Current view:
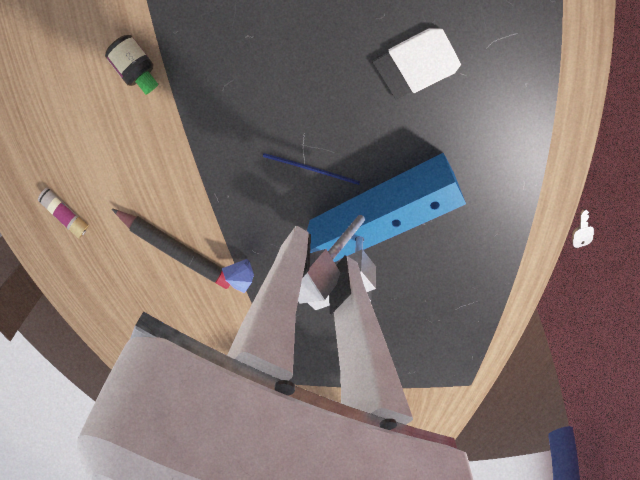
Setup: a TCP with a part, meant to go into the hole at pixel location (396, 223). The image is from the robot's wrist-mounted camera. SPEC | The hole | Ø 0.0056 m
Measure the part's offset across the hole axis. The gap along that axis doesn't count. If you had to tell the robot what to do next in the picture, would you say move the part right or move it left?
I'd say move it right.
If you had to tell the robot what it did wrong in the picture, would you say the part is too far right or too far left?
I'd say it's too far left.
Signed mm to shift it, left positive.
-21.0 mm
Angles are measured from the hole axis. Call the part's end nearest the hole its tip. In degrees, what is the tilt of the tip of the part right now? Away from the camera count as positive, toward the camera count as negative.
+6°
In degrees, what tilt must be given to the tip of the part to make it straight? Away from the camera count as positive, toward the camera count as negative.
-6°
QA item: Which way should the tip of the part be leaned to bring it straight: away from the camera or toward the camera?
The tip should be leaned 6° toward the camera.
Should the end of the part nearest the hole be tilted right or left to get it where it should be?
left
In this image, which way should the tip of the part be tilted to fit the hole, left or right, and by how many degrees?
Left, 20 degrees
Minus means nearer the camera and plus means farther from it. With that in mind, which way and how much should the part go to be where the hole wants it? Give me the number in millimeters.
+9.3 mm
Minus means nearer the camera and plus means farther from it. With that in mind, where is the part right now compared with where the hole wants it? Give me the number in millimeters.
-9.3 mm
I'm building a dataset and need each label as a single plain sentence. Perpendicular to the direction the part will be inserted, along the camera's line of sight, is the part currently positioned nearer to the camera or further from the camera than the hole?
It is positioned nearer to the camera.
